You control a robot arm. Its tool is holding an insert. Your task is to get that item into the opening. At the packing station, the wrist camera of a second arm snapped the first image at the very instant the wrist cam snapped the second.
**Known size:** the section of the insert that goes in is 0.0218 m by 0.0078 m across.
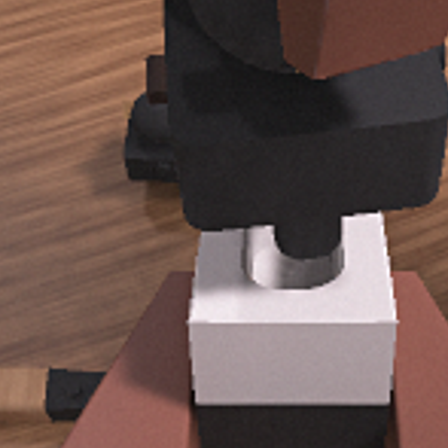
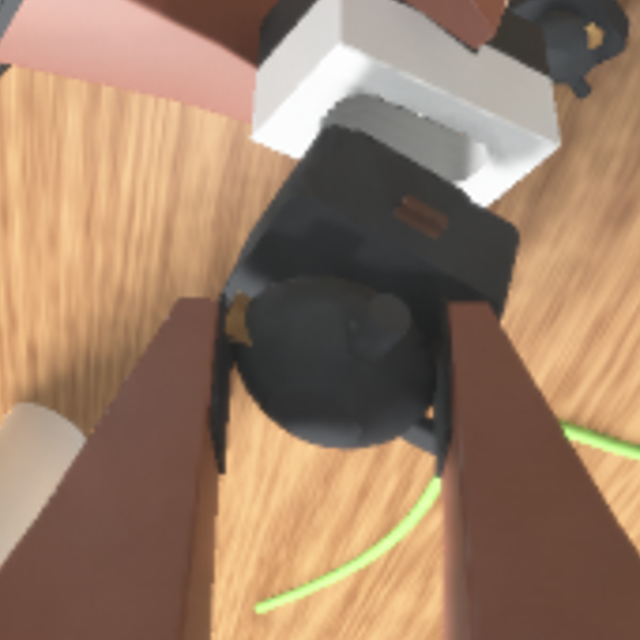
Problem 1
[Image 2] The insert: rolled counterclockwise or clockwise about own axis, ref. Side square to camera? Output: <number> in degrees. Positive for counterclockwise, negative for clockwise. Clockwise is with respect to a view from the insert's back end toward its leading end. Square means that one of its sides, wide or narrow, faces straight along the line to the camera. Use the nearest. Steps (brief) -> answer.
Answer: Across its leading end, its midline runs from (335, 139) to (466, 215)
Square to the camera, that would run from (328, 152) to (474, 203)
So it's rolled about 14° clockwise
=> -14
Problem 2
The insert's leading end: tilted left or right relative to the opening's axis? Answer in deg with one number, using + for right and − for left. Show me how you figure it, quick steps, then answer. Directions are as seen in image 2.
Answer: Leading end at (401, 177)
30 mm back along its center line: (342, 342)
If it were straight, that would be at (406, 376)
The difference has a component of 62.3 px left
At about 8.58 px/mm, that's 62.3 / 8.58 = 7.3 mm
Its back end leans asin(7.3 / 30) = 14° that way, so its leading end points right
=> 14
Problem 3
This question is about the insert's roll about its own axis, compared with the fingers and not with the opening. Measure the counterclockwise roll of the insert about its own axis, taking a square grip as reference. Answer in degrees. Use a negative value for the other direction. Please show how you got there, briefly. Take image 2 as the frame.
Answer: Across its leading end, its midline runs from (335, 139) to (466, 215)
Square in the fingers, that would run from (327, 163) to (477, 192)
So it's rolled about 26° clockwise
=> -26
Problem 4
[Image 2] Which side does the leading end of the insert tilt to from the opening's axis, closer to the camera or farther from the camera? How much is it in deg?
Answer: farther, 12°
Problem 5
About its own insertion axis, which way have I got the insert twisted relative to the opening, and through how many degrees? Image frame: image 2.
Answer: Counterclockwise, through 7 degrees.
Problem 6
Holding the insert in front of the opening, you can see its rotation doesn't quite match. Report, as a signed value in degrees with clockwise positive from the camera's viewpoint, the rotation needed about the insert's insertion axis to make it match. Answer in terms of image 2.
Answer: +7 degrees
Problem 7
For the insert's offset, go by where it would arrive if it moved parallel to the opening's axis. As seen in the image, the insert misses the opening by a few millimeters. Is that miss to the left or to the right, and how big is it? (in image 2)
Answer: To the left, 1.0 mm
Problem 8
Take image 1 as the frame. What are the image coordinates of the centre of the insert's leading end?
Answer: (298, 188)
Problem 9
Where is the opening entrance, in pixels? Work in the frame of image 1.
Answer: (292, 223)
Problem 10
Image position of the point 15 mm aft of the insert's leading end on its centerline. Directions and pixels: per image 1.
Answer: (297, 101)
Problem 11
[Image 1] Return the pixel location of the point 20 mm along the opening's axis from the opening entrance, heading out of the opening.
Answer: (292, 78)
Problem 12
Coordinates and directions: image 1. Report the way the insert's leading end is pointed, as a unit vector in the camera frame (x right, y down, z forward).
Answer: [0.02, 0.73, 0.69]
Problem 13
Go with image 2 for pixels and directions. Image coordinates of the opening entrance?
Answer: (407, 144)
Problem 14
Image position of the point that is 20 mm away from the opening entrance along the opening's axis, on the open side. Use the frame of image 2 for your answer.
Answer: (411, 266)
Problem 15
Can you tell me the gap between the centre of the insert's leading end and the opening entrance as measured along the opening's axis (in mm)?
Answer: 5.5 mm
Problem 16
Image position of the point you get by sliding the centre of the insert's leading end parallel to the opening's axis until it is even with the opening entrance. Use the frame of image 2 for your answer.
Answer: (400, 146)
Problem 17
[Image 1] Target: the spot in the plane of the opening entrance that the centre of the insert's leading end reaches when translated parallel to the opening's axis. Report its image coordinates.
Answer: (298, 226)
